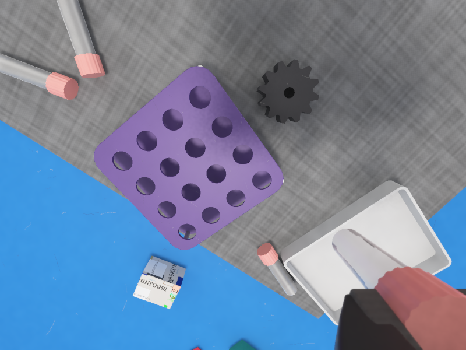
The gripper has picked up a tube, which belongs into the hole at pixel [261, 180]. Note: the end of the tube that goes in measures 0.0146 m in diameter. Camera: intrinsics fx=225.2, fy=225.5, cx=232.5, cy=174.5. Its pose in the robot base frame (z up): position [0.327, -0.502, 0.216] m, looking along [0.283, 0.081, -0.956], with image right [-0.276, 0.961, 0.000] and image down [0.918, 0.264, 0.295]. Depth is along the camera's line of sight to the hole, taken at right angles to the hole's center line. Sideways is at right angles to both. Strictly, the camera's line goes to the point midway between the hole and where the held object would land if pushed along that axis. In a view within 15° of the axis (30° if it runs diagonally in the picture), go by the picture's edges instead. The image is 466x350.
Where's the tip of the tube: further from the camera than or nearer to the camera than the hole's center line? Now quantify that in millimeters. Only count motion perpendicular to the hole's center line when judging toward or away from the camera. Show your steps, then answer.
Tip at [347, 242], hole at [261, 180]
Gap along the axis ≈ 89.3 mm
Pushed straight in, it lands at [297, 183]
Its miss has a component of 20.3 px further from the camera
Scale that way ≈ 1.08 px/mm
Offset = 20.3 / 1.08 = 18.8 mm
Answer: Further, 18.8 mm
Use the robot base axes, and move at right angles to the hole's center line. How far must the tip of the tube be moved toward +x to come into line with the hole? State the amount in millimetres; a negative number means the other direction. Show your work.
Move to the right ≈ -24.7 mm, along [-0.75, 0.66, 0.00]
Move further from the camera ≈ -18.9 mm, along [0.66, 0.75, 0.00]
x: -24.7 × -0.75 + -18.9 × 0.66 = 6.1 mm
Answer: 6.1
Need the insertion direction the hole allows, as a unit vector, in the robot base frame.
[0.00, 0.00, -1.00]
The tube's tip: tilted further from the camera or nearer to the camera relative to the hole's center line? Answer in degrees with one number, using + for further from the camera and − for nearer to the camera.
19
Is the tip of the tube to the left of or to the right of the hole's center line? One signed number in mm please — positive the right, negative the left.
24.7
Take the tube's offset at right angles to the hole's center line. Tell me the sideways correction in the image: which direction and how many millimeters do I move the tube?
Left, 24.7 mm
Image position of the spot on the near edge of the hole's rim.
[256, 172]
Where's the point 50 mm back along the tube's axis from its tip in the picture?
[409, 299]
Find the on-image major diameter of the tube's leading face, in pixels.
29 px
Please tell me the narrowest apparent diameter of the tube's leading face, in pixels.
26 px
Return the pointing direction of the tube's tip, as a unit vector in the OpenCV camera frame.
[0.16, -0.01, 0.99]
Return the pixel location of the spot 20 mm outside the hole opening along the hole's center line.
[265, 188]
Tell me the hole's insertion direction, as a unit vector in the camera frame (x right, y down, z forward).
[0.00, -0.29, 0.96]
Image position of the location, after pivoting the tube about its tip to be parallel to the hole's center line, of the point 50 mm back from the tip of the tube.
[433, 346]
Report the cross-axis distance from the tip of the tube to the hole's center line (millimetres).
31.1 mm
